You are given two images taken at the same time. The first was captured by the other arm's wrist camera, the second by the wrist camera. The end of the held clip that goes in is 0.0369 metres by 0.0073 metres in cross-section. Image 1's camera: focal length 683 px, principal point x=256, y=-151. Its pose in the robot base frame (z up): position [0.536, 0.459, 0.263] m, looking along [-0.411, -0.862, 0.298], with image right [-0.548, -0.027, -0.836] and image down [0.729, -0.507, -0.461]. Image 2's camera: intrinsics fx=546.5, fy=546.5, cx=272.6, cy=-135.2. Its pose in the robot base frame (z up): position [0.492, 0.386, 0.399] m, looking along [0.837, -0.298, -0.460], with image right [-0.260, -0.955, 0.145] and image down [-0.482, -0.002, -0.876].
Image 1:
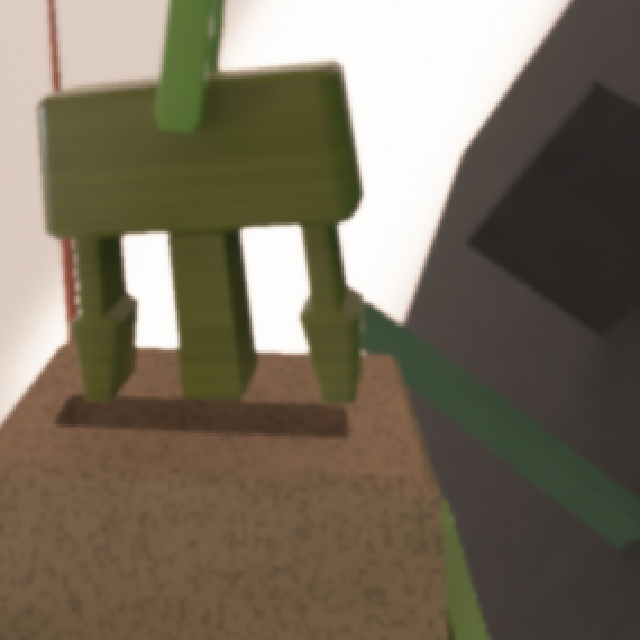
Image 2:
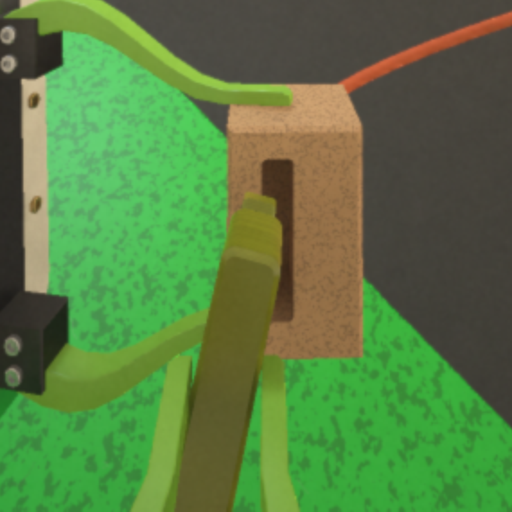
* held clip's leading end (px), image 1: x=222, y=384
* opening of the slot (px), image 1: x=203, y=415
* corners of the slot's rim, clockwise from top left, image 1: x=70, y=394, x=346, y=405, x=351, y=438, x=51, y=425
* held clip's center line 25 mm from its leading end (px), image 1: x=197, y=164
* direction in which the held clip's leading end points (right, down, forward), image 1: [0.14, 0.97, -0.19]
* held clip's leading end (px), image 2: x=243, y=274
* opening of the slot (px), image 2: x=277, y=240
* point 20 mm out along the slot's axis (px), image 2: x=281, y=303
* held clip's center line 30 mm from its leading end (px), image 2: x=227, y=368
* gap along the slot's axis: 6.8 mm
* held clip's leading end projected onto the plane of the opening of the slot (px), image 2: x=244, y=254
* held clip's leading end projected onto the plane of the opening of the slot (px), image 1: x=220, y=452
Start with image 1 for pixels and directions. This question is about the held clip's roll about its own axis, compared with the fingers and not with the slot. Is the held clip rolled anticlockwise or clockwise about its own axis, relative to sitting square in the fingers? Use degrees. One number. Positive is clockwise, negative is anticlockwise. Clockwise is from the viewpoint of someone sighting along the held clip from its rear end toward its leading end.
13
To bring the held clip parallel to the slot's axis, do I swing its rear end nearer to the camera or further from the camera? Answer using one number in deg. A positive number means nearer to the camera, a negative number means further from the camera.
-3
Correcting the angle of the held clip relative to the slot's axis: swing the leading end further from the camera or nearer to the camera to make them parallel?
nearer
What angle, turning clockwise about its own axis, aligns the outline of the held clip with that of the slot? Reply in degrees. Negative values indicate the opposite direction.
-13
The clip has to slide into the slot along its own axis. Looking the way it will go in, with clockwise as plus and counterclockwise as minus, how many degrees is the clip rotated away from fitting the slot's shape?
+13°
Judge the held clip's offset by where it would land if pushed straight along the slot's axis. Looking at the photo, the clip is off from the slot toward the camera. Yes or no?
Yes
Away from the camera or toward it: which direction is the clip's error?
Toward the camera.
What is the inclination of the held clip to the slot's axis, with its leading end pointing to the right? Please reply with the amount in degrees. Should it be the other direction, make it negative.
9
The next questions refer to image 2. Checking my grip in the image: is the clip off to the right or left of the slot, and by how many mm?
Left, 7.8 mm
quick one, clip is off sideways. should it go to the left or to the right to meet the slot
to the right
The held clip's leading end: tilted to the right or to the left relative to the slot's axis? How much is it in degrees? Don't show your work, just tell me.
right, 4 degrees
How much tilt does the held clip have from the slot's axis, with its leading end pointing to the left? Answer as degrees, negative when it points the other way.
-4
